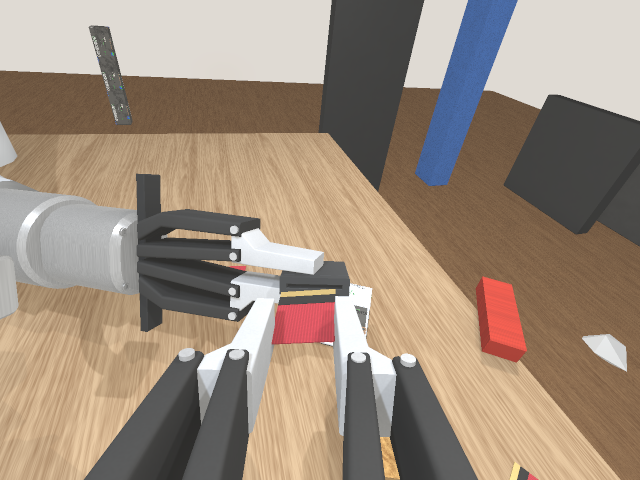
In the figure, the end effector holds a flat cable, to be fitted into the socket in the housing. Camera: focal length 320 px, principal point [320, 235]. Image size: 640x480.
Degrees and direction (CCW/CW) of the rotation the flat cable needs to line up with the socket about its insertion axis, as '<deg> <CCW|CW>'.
7.9 CW

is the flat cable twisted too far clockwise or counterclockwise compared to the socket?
counterclockwise

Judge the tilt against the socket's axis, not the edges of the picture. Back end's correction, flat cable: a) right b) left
a

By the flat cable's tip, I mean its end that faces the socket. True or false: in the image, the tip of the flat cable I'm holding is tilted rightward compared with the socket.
True

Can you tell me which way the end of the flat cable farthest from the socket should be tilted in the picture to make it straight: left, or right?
Right

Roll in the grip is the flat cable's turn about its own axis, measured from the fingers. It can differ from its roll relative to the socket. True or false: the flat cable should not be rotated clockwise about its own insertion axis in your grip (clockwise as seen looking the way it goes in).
False

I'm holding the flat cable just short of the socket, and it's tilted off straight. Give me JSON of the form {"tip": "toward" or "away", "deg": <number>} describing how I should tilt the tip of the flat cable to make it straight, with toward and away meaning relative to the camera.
{"tip": "away", "deg": 19.3}

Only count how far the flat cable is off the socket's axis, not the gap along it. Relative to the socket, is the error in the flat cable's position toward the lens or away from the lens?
Away from the lens

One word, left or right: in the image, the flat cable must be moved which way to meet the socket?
right
